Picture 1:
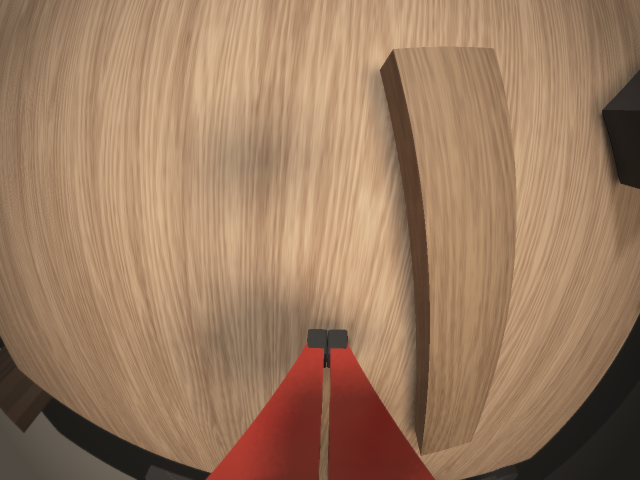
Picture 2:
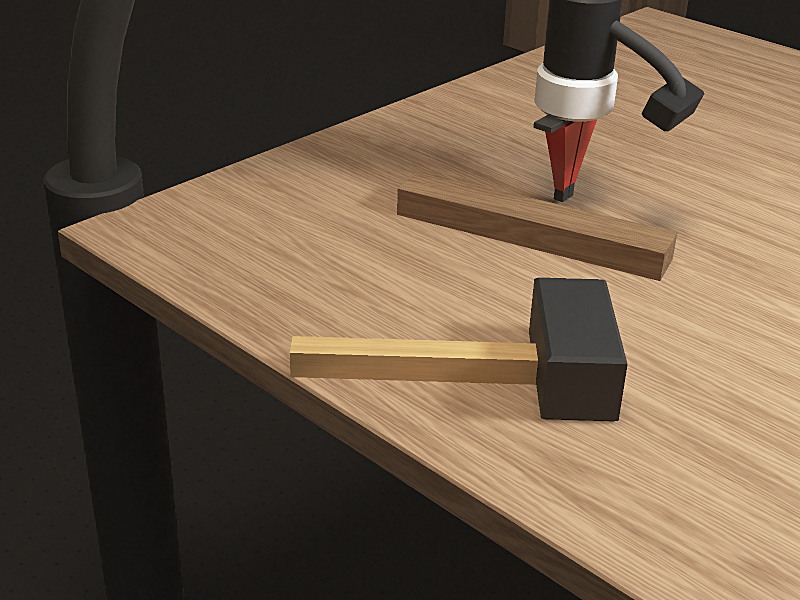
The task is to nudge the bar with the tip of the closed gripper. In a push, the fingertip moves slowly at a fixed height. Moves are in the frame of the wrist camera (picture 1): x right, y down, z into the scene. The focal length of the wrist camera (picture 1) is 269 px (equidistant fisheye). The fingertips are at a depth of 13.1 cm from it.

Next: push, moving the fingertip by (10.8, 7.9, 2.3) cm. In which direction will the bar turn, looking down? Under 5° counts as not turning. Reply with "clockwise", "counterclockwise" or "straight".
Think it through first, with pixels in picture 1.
The push goes from (327, 337) to (468, 409).
In picture 1, it goes mostly right.
The center of mass is at (459, 322). Projected to the push's height, it's at (457, 318).
The push's line passes below the center of mass.
Pushing right, below the center of mass, turns it counterclockwise.
Answer: counterclockwise
